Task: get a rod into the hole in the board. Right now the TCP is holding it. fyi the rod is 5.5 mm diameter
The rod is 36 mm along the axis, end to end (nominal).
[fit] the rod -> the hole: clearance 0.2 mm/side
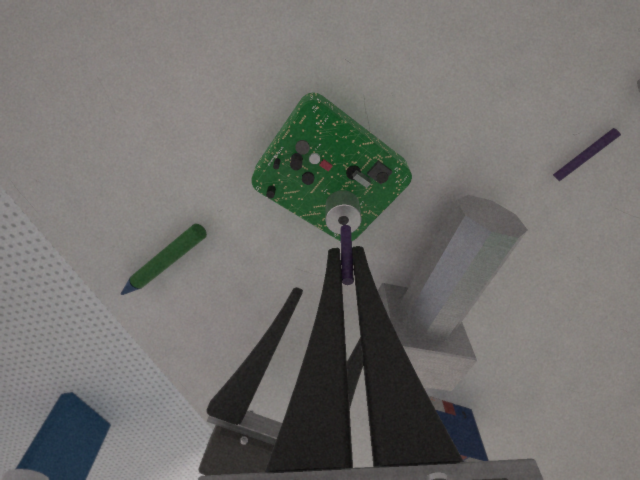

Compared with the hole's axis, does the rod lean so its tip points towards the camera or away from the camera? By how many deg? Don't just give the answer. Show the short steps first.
Tip at (345, 228)
30 mm back along its center line: (347, 272)
If it were straight, that would be at (349, 266)
The difference has a component of 5.8 px away from the camera
At about 1.67 px/mm, that's 5.8 / 1.67 = 3.5 mm
Its tail end leans asin(3.5 / 30) = 7° that way, so its tip points towards the camera
=> 7° towards

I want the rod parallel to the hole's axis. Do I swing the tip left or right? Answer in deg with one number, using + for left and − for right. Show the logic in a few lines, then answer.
Tip at (345, 228)
30 mm back along its center line: (347, 272)
If it were straight, that would be at (349, 266)
The difference has a component of 2.1 px left
At about 2.22 px/mm, that's 2.1 / 2.22 = 0.9 mm
Its tail end leans asin(0.9 / 30) = 2° that way, so its tip points right
=> 2

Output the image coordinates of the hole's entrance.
(343, 220)

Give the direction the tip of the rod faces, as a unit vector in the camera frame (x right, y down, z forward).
[0.01, -0.69, 0.72]

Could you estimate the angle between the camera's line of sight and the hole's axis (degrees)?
34

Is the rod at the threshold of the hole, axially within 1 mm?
No

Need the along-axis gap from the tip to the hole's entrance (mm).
7.8

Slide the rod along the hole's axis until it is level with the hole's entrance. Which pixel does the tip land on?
(345, 219)

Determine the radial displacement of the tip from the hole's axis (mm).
0.8
